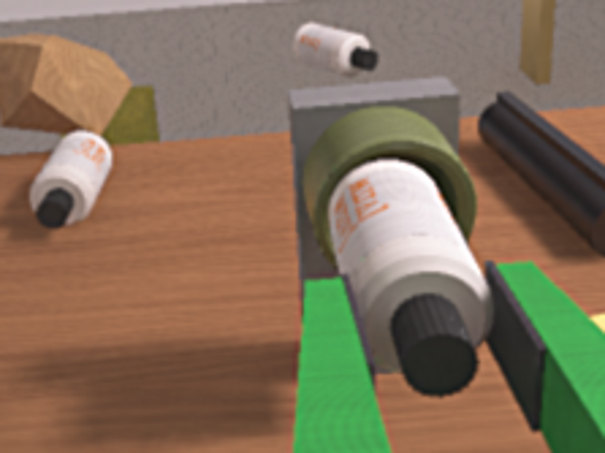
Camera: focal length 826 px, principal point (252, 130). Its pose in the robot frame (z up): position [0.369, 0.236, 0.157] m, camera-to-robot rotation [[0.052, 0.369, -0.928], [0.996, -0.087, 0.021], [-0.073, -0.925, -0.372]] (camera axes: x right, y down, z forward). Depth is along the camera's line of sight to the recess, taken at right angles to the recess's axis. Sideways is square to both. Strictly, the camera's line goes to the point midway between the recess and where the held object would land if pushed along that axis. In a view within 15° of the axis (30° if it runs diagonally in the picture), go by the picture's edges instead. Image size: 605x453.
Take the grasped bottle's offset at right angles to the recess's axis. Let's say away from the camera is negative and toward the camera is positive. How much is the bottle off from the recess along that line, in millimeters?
+7.0 mm

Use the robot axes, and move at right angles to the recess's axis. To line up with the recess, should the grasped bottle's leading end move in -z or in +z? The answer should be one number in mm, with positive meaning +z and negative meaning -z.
-5.8

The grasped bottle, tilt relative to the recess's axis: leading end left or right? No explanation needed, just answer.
right

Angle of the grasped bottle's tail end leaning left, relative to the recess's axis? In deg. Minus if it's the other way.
1.6

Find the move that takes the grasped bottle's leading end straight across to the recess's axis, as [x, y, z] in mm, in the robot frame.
[0.0, 4.3, -5.8]

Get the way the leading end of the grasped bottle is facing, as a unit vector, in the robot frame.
[-1.00, 0.04, -0.02]

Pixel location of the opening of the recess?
(395, 216)

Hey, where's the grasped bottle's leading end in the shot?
(383, 208)

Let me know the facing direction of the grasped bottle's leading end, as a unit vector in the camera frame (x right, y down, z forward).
[-0.01, -0.35, 0.94]

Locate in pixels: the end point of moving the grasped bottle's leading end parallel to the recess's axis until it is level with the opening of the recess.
(377, 195)
